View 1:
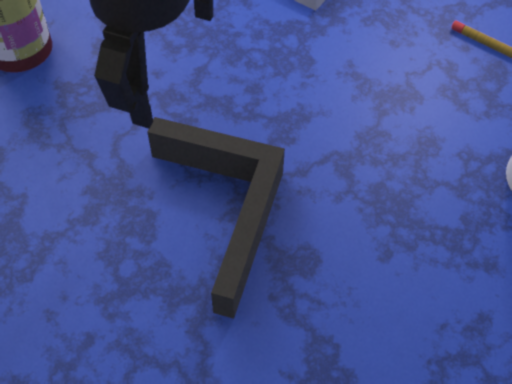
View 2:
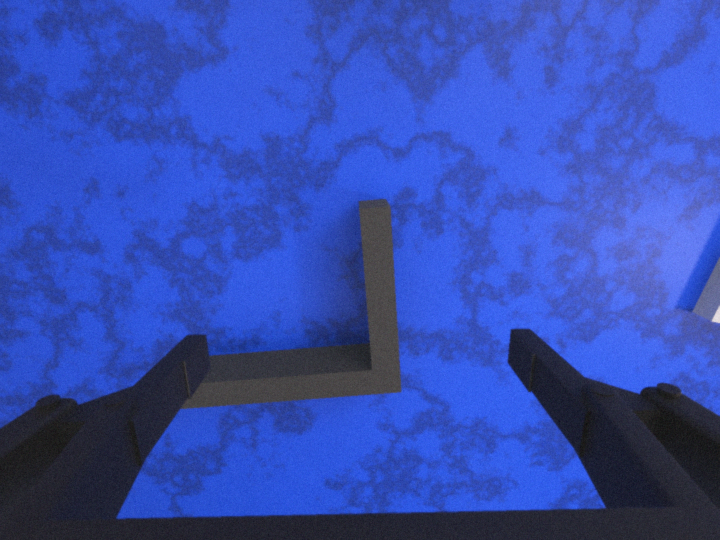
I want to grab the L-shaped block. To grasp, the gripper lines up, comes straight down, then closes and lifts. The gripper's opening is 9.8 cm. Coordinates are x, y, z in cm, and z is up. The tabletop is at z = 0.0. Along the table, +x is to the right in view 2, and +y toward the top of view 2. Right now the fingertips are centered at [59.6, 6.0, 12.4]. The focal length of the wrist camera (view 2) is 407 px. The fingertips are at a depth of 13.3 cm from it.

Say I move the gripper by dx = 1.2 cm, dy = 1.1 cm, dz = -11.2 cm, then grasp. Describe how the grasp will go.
It's held firmly, and lifts cleanly.

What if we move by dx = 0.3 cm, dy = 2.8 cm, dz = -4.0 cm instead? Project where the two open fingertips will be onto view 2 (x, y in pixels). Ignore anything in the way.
[242, 240] and [487, 236]

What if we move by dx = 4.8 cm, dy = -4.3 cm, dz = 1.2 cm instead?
[355, 486] and [652, 480]

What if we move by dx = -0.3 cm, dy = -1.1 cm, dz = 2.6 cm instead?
[169, 432] and [528, 425]

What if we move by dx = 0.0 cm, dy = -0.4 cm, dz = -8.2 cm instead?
[264, 284] and [451, 281]
